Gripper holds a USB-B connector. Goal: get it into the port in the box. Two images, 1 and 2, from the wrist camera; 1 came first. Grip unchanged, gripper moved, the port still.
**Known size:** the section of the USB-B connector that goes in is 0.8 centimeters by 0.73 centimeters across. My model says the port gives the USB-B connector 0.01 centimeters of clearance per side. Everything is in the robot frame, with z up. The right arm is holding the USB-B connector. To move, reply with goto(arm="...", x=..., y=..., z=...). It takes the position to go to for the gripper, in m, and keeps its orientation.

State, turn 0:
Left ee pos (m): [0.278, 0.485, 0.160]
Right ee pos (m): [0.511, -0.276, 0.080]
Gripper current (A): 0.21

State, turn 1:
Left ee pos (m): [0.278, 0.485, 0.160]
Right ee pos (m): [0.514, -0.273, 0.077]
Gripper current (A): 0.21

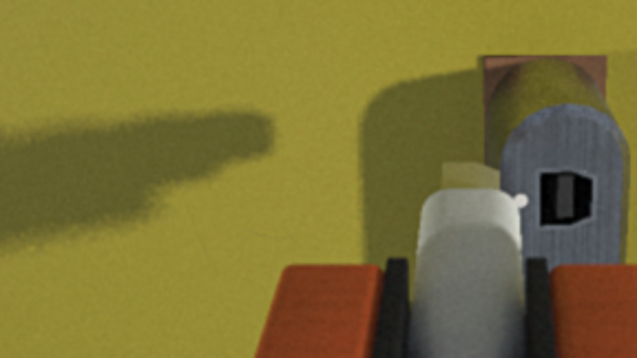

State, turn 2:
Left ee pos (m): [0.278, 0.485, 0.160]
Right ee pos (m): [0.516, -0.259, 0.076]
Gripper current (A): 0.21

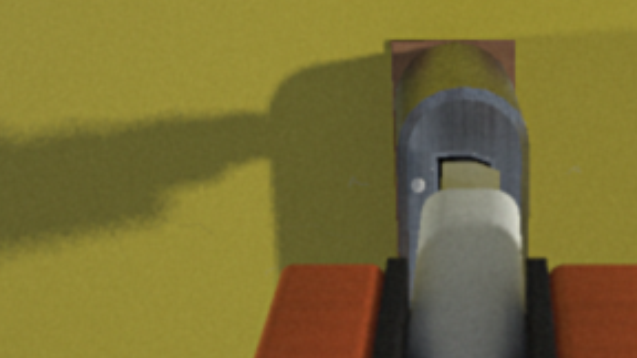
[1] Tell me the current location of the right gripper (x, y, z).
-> [0.516, -0.259, 0.076]
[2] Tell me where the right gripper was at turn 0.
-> [0.511, -0.276, 0.080]
